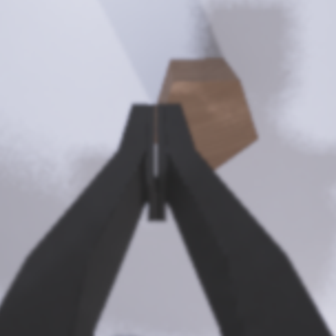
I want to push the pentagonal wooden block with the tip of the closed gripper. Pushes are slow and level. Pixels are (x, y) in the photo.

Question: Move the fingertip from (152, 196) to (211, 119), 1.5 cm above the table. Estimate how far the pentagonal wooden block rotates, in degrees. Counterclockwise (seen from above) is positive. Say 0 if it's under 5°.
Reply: 38
